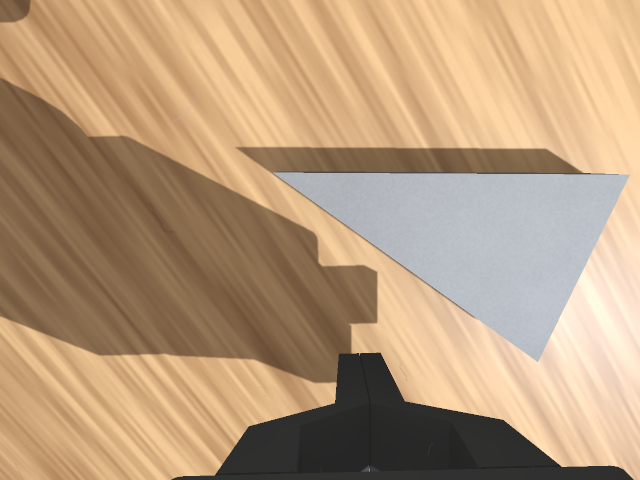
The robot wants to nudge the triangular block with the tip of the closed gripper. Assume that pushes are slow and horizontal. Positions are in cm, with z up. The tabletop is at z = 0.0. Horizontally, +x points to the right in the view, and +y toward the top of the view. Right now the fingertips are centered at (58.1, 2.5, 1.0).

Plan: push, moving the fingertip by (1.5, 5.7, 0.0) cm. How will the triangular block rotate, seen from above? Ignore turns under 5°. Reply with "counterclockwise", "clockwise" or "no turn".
clockwise
